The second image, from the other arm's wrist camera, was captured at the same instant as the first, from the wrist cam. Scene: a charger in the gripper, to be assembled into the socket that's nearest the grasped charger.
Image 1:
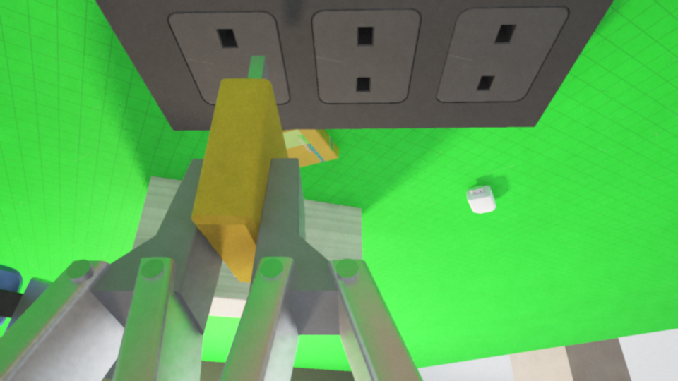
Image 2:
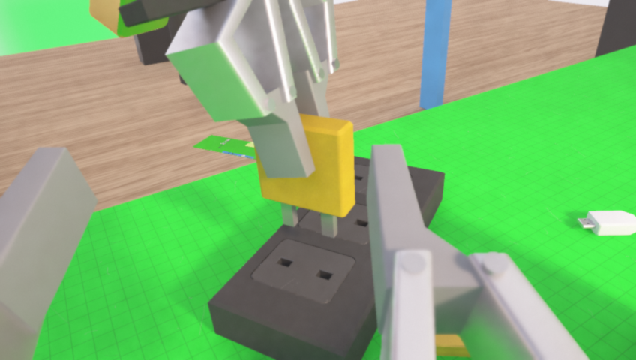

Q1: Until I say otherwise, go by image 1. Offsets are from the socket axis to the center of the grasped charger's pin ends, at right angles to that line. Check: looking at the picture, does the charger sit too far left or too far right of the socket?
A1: Too far right
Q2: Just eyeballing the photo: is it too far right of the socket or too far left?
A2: It's too far right.
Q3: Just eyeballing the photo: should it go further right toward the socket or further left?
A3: It should go further left.
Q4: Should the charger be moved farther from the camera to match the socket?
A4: Yes
